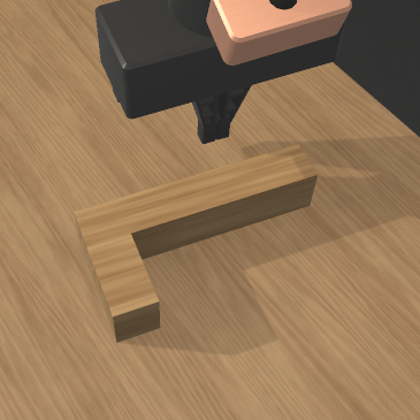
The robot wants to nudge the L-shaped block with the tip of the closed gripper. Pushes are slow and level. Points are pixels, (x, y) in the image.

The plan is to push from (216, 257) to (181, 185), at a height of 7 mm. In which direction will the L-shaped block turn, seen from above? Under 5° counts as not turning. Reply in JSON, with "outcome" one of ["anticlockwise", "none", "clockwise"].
{"outcome": "anticlockwise"}
